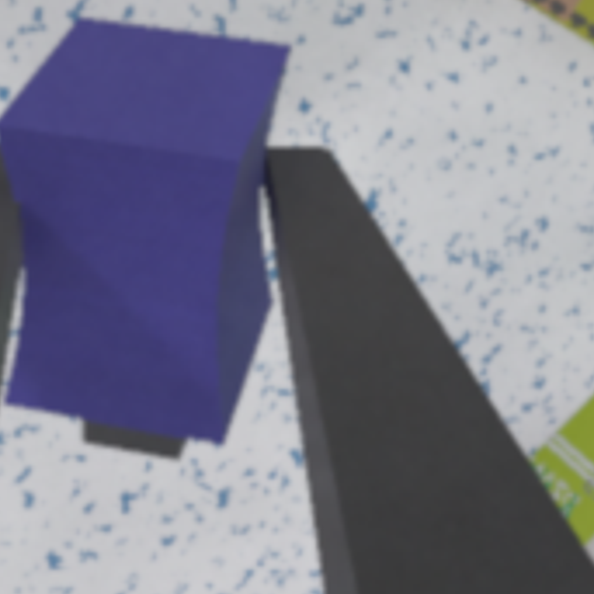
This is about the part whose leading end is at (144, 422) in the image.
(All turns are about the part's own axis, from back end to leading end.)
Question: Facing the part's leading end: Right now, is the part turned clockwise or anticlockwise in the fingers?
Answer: anticlockwise
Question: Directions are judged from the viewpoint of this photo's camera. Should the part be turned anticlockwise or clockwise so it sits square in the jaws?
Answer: anticlockwise
